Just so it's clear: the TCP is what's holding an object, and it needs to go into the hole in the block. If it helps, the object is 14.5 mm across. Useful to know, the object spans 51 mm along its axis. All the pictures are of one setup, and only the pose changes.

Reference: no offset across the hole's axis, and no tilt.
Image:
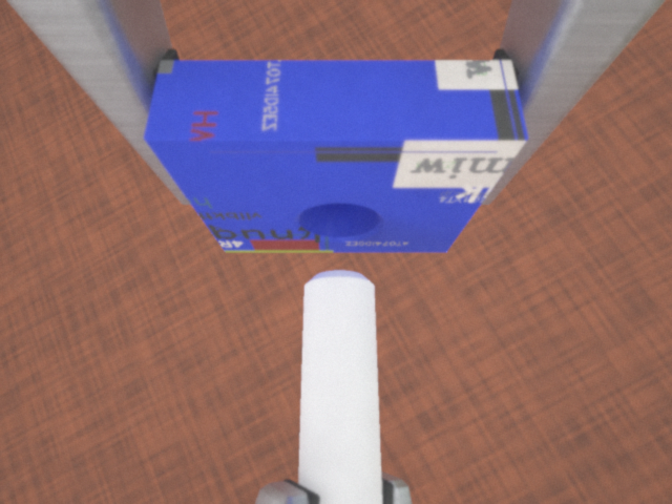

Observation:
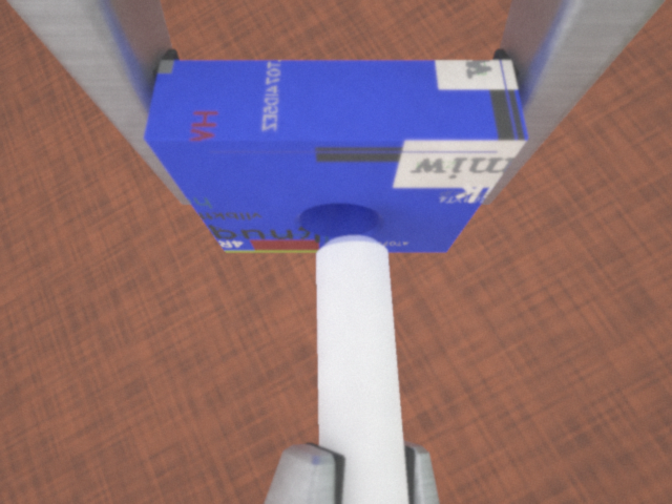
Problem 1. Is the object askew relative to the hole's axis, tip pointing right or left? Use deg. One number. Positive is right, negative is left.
-1.8
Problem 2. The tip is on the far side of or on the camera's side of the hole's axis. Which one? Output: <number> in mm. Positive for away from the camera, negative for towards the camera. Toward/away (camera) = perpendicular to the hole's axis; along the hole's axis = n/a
-4.0
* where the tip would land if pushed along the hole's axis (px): (351, 216)
